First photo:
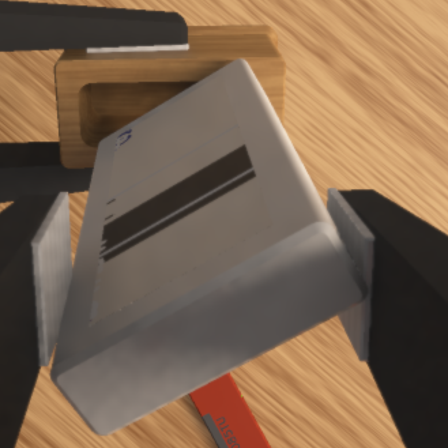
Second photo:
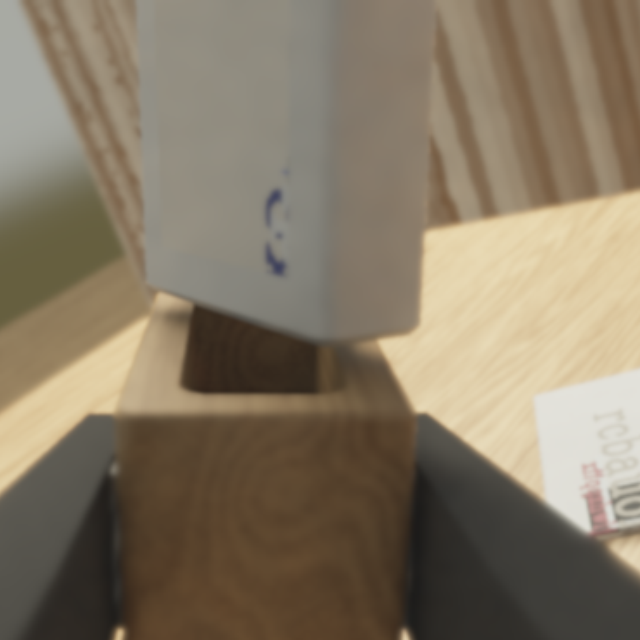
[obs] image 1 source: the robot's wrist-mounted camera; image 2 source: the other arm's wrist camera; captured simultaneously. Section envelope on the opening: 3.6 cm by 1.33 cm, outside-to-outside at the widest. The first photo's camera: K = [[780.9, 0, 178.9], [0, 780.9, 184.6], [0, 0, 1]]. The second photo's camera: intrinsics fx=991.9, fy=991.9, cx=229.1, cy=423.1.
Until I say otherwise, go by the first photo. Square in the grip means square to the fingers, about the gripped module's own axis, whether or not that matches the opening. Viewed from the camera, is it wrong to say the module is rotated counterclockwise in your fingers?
No
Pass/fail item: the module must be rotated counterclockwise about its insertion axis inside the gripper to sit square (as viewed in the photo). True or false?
False
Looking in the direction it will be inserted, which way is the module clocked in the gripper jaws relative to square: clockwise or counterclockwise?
Counterclockwise
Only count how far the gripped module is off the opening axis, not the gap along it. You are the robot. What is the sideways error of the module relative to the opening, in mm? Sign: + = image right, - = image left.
+2 mm
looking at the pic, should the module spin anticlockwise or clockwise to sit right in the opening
clockwise
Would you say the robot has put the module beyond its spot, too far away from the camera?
Yes
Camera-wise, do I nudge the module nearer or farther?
nearer
